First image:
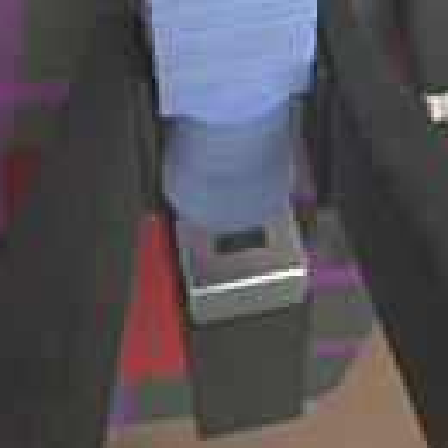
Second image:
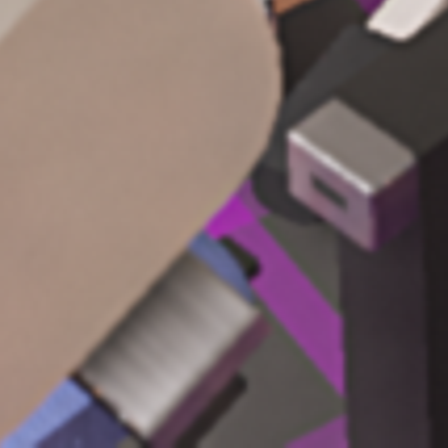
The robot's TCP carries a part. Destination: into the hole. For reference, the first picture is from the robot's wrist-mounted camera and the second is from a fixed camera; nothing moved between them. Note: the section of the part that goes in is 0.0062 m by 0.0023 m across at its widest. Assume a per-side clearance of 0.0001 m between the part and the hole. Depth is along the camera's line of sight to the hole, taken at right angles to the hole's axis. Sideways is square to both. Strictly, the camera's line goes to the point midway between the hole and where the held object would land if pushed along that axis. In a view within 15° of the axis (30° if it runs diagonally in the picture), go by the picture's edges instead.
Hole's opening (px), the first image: (240, 241)
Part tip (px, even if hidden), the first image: (229, 197)
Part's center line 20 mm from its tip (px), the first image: (226, 87)
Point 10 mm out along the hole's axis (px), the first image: (239, 197)
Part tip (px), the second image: (243, 252)
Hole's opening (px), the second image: (329, 193)
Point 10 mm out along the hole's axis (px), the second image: (270, 237)
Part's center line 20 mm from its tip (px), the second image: (118, 346)
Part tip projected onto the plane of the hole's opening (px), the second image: (338, 181)
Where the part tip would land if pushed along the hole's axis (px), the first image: (231, 269)
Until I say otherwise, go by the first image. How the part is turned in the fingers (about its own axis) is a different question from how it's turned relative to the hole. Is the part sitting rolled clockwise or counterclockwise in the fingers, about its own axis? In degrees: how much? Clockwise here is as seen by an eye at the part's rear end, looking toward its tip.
8 deg counterclockwise
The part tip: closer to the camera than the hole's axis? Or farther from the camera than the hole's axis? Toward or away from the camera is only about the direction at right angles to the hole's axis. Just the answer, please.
Closer
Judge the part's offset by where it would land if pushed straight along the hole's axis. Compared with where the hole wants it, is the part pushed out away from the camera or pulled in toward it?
Pulled in
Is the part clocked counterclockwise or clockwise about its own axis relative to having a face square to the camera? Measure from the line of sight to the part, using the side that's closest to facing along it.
Counterclockwise
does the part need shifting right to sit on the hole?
yes
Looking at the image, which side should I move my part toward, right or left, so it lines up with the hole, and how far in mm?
Right, 1 mm
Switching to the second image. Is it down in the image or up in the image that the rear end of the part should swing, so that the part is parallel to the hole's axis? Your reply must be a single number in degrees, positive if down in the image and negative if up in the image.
0
